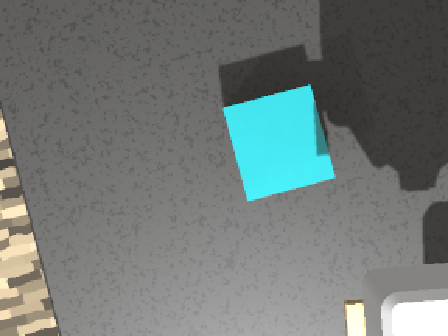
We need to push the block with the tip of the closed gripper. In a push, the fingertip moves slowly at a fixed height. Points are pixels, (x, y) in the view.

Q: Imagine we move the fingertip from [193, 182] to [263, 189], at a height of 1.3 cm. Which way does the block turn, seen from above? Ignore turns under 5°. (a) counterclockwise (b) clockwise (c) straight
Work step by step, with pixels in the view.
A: In the view, it goes mostly right.
The center of mass is at [277, 141].
The push's line passes below the center of mass.
Pushing right, below the center of mass, turns it counterclockwise.
Answer: a
